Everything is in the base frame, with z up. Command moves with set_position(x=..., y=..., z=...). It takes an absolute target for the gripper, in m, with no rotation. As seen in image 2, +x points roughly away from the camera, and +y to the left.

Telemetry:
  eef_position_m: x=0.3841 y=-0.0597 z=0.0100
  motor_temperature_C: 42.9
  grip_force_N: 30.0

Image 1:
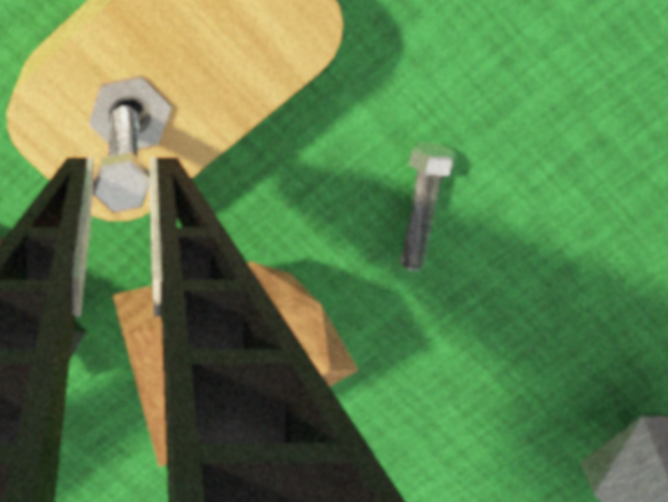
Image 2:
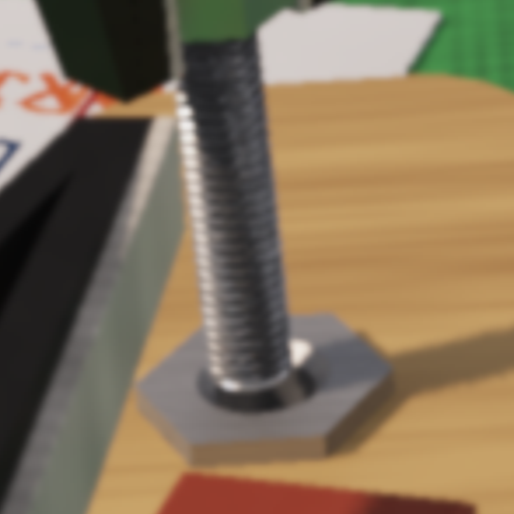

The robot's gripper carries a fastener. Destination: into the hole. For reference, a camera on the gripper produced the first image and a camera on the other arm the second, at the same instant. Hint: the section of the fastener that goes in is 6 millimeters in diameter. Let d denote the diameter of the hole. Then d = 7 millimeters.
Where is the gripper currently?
x=0.3841 y=-0.0597 z=0.0100
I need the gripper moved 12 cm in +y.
set_position(x=0.3841, y=0.0603, z=0.0100)
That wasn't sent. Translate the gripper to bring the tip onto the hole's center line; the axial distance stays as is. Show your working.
Now at x=0.3841 y=-0.0597 z=0.0100
Move by x=0.0009 y=-0.0006 z=0.0000
x: 0.3841 + 0.0009 = 0.3850
y: -0.0597 - 0.0006 = -0.0603
z: 0.0100 + 0.0000 = 0.0100
Final answer: set_position(x=0.3850, y=-0.0603, z=0.0100)
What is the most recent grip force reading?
30.0 N
